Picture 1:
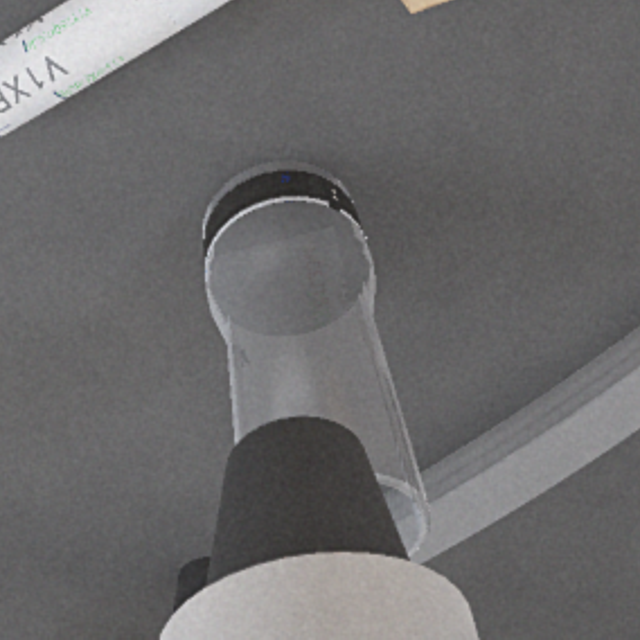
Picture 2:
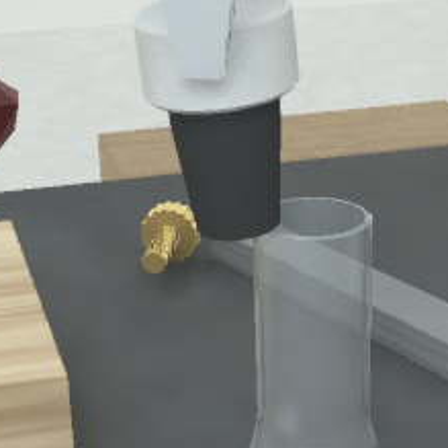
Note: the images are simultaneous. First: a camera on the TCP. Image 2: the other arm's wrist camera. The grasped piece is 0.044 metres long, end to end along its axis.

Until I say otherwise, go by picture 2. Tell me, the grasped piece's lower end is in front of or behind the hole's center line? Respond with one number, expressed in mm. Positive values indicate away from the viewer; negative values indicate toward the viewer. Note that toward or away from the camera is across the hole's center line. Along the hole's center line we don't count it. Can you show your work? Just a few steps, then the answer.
Picture 2: leading end at [238, 224], hole at [312, 216]
Picture 1: leading end at [296, 469], hole at [338, 537]
Let g be the gap along the axis, d the offset away from picture 2's camera, and s the offset to the right in picture 2
s ≈ -15.1 mm
In picture 2 it looks -1.3 mm out along the axis: 0.94 g + 0.35 d + 0.01 s = -1.3
In picture 1 it looks -3.5 mm across the axis (right is positive): 0.99 d - 0.15 s = -3.5
Solving: g = 0.9 mm, d = -5.8 mm
So: -5.8

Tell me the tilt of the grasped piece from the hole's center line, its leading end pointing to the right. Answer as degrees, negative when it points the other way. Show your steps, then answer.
Leading end at [238, 224]
20 mm back along its center line: [226, 129]
If it were straight, that would be at [235, 128]
The difference has a component of 8.6 px to the left
At about 5.09 px/mm, that's 8.6 / 5.09 = 1.7 mm
Its rear end leans asin(1.7 / 20) = 5° that way, so its leading end points to the right
So: 5

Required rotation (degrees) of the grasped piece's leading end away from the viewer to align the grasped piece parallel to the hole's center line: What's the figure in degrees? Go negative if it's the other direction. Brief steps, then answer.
Leading end at [238, 224]
20 mm back along its center line: [226, 129]
If it were straight, that would be at [235, 128]
The difference has a component of 0.9 px toward the viewer
At about 1.52 px/mm, that's 0.9 / 1.52 = 0.6 mm
Its rear end leans asin(0.6 / 20) = 2° that way, so its leading end points away from the viewer
So: -2

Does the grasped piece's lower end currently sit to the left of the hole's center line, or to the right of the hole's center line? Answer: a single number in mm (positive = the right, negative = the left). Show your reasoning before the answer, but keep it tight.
Leading end at [238, 224], hole at [312, 216]
Gap along the axis ≈ 0.9 mm
Pushed straight in, it lands at [238, 228]
Its miss has a component of 73.9 px to the left
Scale that way ≈ 4.89 px/mm
Offset = 73.9 / 4.89 = 15.1 mm
So: -15.1
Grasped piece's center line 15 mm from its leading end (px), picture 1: [306, 557]
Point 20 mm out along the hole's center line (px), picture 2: [311, 122]
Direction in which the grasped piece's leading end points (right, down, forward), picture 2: [0.10, 0.88, 0.46]
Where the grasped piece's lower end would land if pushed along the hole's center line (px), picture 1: [295, 464]

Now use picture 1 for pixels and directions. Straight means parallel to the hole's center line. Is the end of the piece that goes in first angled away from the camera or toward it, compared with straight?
away

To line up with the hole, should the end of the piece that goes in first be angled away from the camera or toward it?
toward
